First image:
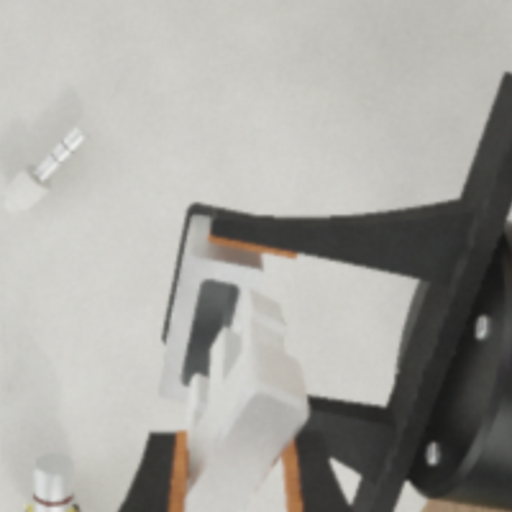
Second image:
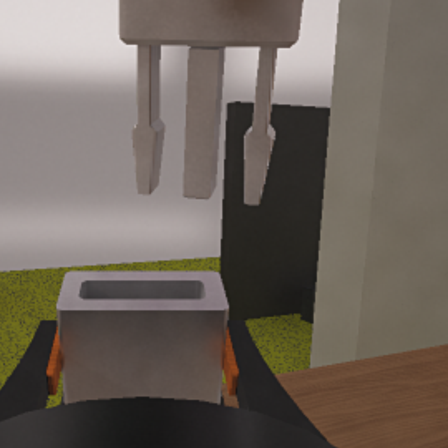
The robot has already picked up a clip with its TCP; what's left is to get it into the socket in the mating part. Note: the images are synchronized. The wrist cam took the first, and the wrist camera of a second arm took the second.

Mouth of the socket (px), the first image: [209, 336]
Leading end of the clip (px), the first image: [234, 344]
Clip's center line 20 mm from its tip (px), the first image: [234, 398]
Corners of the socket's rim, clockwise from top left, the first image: [201, 277], [241, 285], [216, 392], [178, 385]
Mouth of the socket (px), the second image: [142, 289]
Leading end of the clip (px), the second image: [199, 193]
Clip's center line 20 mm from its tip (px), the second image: [205, 85]
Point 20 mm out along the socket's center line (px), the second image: [142, 203]
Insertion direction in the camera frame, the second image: [0.00, 0.89, 0.46]
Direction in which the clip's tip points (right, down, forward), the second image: [0.00, 0.89, 0.46]
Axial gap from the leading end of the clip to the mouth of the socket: 23 mm
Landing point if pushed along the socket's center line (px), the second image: [194, 297]
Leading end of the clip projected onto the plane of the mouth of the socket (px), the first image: [234, 294]
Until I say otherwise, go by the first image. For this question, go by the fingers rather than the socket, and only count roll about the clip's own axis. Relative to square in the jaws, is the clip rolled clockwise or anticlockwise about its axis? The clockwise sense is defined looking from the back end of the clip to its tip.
Clockwise
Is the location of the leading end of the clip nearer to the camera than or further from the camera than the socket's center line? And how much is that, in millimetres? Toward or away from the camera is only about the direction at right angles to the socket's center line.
Nearer, 10 mm
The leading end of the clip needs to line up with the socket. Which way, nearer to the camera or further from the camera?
Further
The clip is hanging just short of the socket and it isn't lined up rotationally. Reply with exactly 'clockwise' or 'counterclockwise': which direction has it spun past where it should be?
clockwise
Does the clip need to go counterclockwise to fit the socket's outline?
Yes
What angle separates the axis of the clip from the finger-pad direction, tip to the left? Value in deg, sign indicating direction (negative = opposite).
0
